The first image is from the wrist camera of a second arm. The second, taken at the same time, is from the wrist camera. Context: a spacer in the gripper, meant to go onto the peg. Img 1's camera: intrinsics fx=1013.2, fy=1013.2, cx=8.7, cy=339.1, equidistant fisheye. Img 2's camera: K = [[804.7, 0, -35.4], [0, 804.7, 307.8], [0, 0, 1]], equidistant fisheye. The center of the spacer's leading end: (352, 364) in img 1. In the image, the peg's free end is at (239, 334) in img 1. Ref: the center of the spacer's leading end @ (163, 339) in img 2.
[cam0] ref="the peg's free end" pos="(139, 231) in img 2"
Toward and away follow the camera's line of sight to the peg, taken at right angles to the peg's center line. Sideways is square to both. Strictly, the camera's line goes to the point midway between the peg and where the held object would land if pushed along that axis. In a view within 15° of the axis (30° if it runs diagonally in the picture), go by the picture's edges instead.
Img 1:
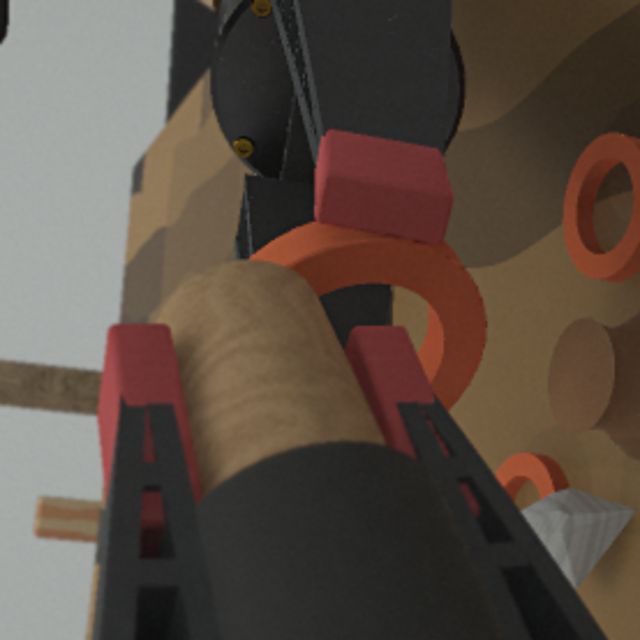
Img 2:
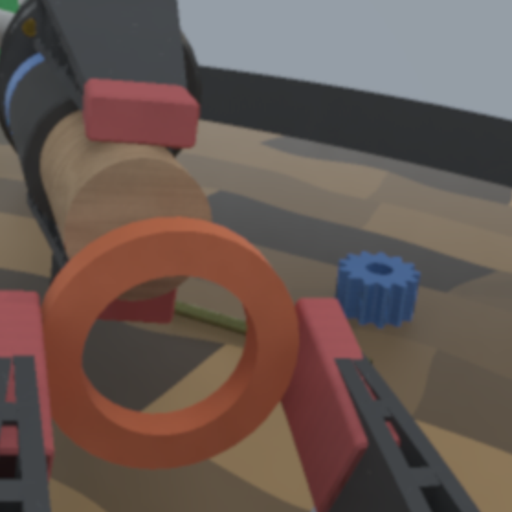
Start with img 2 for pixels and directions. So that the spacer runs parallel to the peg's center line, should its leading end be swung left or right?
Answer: left
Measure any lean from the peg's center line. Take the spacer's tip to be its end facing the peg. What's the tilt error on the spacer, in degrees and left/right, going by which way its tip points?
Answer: 2° right
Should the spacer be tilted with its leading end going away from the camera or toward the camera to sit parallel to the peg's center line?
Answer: toward
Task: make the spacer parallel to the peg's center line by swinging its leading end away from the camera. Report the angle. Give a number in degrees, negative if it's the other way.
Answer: -2
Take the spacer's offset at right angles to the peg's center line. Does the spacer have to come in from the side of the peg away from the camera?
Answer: Yes
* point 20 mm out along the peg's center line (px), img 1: (210, 252)
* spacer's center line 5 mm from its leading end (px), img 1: (342, 341)
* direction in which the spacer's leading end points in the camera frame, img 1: [0.02, 0.61, -0.79]
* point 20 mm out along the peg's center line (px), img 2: (173, 289)
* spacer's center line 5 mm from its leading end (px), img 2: (169, 355)
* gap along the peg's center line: 0.0010 m
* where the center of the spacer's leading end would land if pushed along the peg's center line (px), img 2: (162, 336)
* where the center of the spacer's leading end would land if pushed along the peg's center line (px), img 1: (355, 369)
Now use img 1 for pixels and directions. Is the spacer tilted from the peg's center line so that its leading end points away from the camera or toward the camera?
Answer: away
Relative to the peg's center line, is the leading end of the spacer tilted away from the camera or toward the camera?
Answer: away
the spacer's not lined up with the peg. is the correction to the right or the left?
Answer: to the left
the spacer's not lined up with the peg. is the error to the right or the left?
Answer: to the right
